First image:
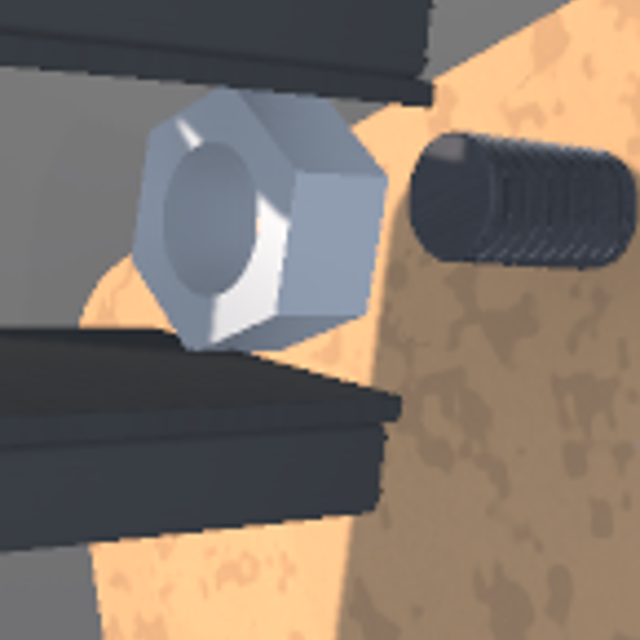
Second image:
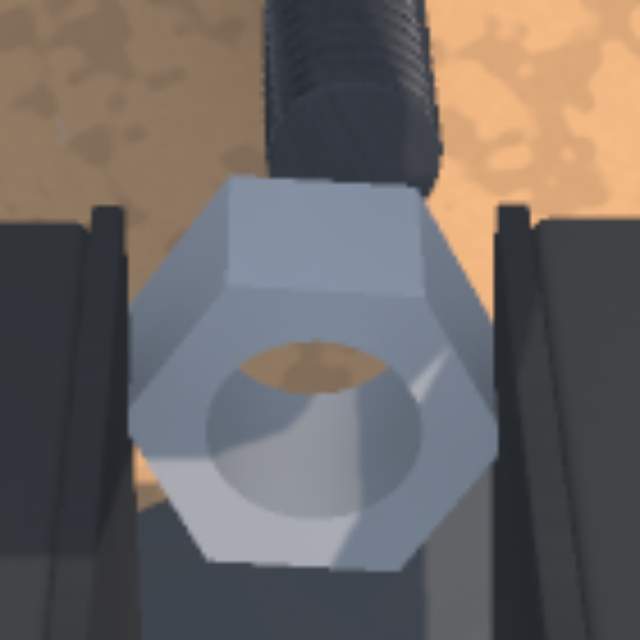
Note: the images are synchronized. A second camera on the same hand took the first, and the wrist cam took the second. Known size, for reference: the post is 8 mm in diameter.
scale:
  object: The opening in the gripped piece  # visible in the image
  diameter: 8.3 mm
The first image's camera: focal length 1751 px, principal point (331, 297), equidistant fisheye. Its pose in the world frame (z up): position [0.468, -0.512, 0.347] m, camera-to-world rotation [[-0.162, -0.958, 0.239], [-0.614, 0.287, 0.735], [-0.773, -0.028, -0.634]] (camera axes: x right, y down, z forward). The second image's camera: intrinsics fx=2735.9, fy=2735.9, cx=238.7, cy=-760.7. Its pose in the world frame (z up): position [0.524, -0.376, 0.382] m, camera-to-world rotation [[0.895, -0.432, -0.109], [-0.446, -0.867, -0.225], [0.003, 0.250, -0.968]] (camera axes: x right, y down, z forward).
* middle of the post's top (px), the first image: (447, 195)
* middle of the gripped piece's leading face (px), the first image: (304, 222)
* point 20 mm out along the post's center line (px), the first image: (169, 171)
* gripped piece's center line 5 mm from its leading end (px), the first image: (235, 219)
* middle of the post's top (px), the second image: (355, 161)
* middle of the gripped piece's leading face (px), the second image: (312, 310)
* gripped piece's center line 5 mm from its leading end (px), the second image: (313, 397)
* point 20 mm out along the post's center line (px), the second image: (378, 471)
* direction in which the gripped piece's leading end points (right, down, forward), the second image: [0.02, -0.31, 0.95]
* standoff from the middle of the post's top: 11 mm
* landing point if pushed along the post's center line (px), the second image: (305, 160)
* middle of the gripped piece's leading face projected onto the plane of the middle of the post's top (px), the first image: (442, 232)
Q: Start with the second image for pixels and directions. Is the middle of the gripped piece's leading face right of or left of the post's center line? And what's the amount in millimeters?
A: left, 2 mm
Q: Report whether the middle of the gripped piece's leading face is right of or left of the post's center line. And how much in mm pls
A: left, 2 mm
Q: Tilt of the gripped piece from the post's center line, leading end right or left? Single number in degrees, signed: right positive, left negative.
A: 1.2
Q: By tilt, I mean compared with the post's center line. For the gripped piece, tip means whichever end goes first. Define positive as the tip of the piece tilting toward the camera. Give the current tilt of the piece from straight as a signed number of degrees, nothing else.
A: 3.2
